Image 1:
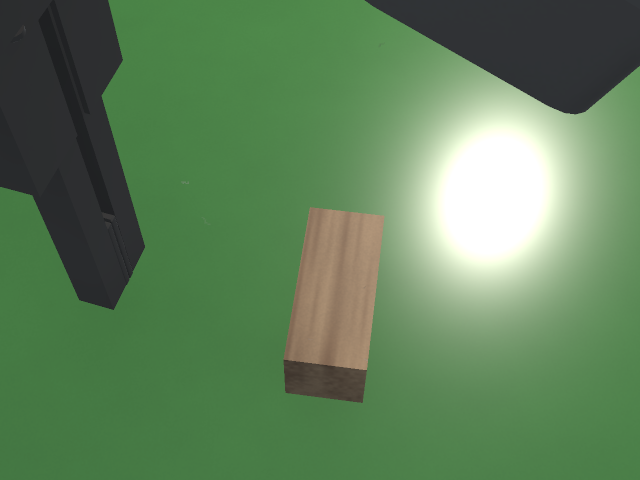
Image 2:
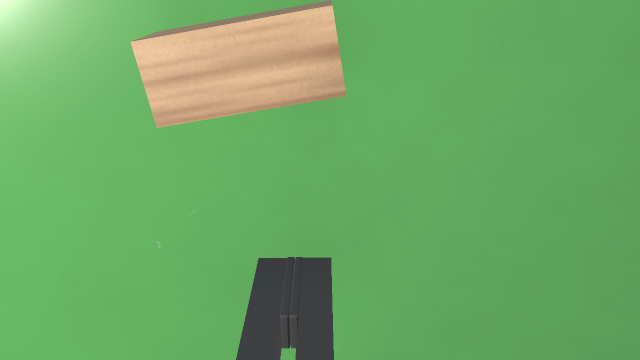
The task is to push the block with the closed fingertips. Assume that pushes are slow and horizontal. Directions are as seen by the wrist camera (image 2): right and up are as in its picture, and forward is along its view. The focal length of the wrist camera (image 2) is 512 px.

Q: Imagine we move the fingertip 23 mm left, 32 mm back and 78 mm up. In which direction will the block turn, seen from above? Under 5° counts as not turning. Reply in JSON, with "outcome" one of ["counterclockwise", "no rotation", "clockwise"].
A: {"outcome": "clockwise"}
